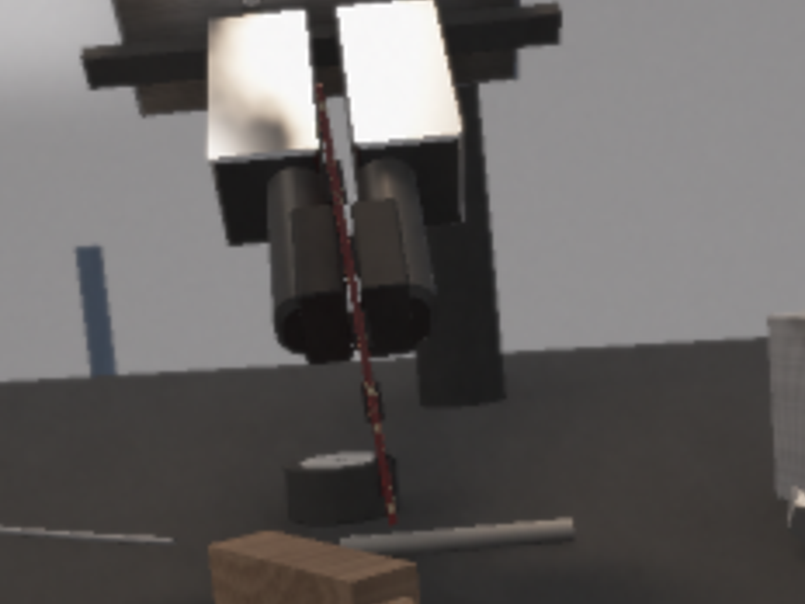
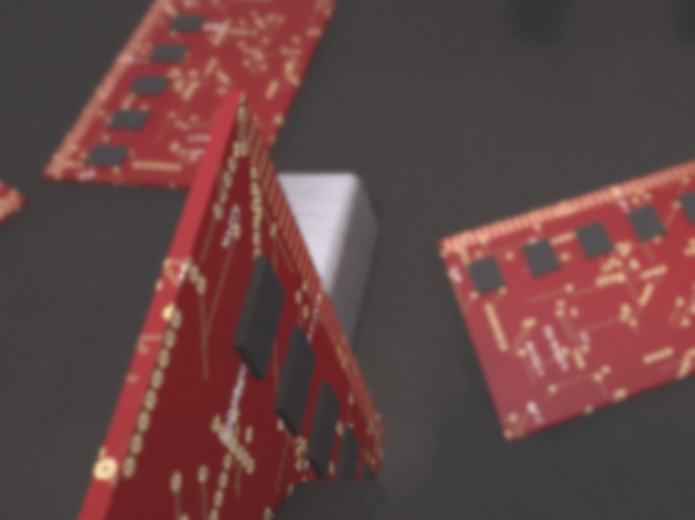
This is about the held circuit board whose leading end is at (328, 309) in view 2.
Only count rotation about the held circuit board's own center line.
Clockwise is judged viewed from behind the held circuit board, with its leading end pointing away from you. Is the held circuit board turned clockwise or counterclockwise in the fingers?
Clockwise
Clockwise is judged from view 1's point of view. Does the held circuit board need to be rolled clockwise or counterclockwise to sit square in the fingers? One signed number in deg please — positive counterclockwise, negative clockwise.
-3
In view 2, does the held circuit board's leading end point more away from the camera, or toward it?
Away
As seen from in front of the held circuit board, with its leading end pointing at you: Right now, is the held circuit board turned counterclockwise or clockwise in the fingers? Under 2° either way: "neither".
Counterclockwise
